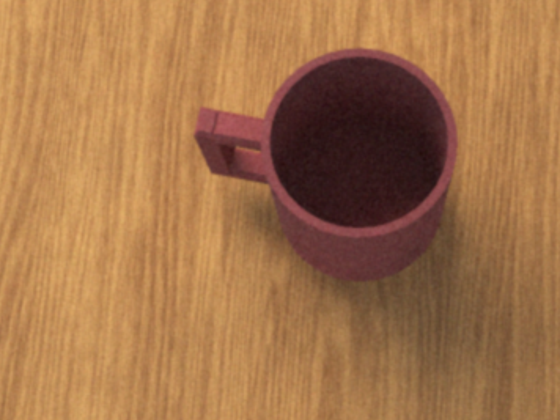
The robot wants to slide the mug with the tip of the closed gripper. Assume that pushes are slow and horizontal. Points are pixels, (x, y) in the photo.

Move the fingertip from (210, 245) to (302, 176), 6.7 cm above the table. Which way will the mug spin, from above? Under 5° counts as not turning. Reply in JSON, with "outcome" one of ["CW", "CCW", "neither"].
{"outcome": "neither"}
